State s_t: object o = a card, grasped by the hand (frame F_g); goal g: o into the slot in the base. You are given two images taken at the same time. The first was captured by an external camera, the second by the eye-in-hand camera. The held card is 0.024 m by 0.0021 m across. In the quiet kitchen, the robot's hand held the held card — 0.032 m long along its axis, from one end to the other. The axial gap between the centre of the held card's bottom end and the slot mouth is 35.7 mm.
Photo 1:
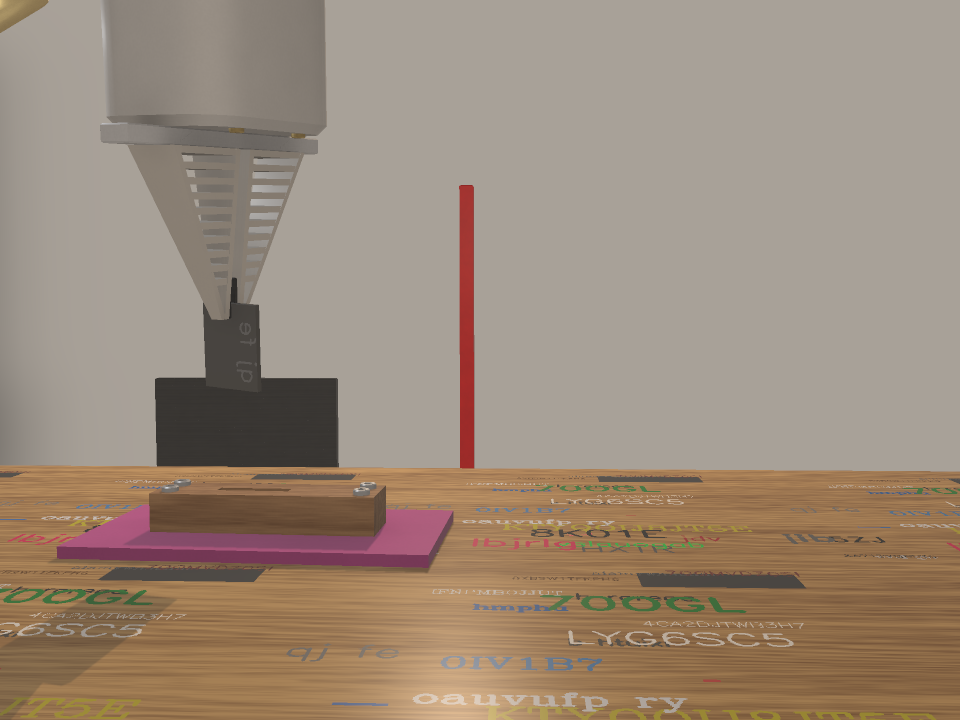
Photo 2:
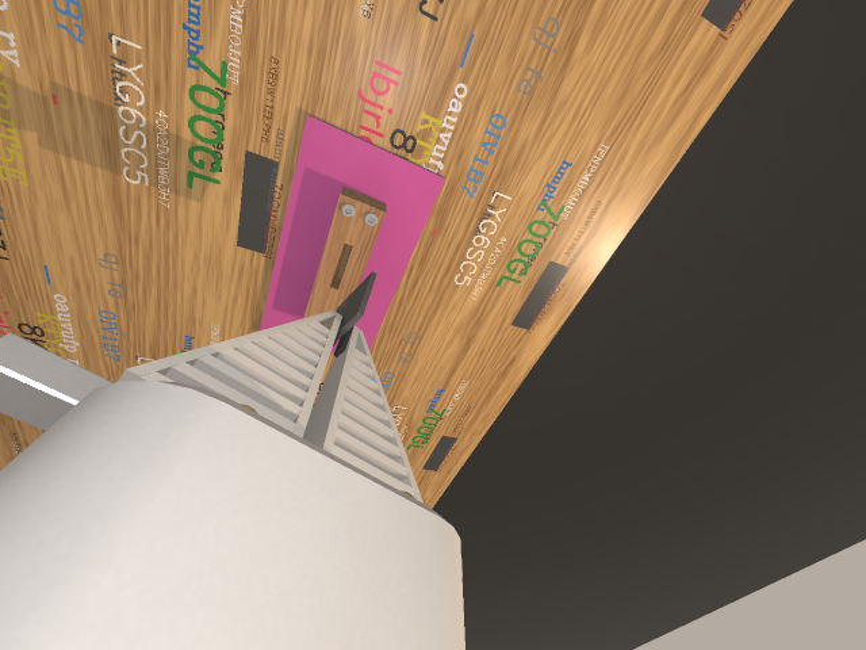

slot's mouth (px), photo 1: [254, 489]
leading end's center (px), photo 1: [233, 389]
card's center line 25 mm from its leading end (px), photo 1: [231, 321]
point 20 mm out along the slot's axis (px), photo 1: [253, 434]
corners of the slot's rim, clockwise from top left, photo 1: [216, 490], [221, 487], [291, 488], [288, 491]
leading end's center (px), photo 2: [356, 291]
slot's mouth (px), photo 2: [341, 267]
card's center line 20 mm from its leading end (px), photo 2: [346, 316]
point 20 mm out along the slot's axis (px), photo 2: [336, 286]
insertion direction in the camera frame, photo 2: [-0.10, -0.58, 0.81]
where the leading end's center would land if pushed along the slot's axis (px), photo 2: [362, 255]
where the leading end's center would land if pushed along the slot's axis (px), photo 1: [235, 484]
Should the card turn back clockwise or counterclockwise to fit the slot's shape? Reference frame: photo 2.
counterclockwise
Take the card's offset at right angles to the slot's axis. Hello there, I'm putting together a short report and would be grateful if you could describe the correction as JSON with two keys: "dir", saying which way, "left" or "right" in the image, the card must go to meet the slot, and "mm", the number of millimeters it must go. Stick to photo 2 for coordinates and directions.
{"dir": "left", "mm": 9.1}
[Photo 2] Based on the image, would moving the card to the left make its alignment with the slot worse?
No
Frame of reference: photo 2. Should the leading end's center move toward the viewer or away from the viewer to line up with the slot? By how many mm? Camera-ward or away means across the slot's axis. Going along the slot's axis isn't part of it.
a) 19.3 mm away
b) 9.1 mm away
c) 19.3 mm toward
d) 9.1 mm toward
b
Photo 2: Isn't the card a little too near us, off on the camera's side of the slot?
Yes
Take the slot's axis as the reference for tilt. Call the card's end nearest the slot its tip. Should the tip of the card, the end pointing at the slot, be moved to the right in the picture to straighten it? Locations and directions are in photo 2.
No
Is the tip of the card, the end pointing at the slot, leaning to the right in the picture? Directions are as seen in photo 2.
Yes
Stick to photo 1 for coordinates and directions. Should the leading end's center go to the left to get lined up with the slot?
no
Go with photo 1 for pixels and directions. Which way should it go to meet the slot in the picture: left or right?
Right
